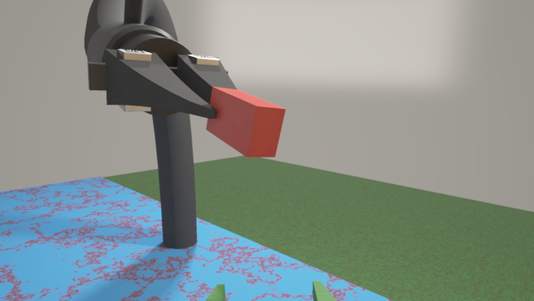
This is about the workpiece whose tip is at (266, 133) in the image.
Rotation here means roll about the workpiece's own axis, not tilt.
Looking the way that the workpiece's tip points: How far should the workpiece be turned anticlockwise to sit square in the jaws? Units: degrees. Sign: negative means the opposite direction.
-5
